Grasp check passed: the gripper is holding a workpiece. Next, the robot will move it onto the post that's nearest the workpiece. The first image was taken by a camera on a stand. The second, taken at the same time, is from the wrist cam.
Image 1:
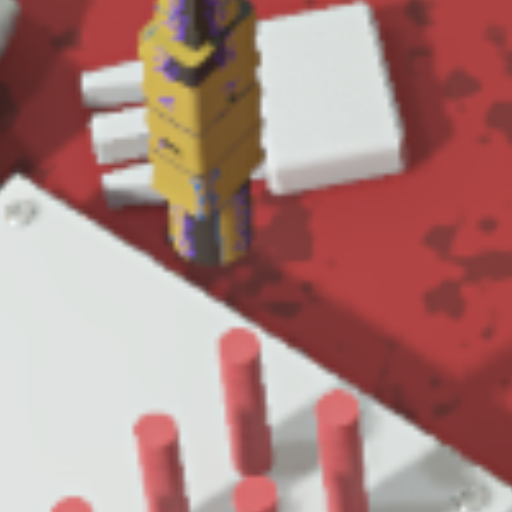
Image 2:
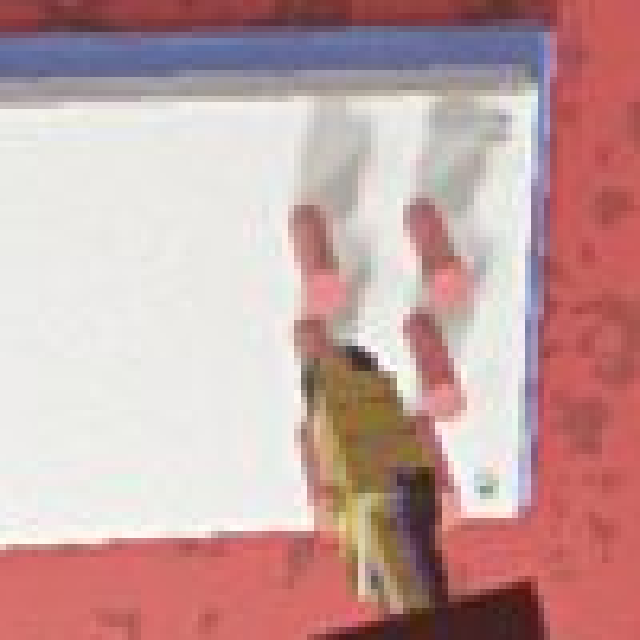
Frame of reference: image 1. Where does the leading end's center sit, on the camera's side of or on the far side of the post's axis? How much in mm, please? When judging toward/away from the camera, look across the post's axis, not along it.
0.4 mm to the camera's side
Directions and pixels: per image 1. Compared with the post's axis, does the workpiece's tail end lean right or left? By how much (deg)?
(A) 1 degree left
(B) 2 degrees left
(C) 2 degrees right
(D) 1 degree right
C
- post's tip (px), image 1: (238, 345)
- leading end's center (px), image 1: (213, 233)
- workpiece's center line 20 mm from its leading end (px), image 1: (205, 131)
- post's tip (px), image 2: (325, 293)
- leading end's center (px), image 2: (341, 380)
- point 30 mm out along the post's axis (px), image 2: (351, 391)
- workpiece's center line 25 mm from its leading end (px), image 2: (373, 474)
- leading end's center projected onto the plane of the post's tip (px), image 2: (320, 302)
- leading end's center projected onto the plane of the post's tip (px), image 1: (228, 349)
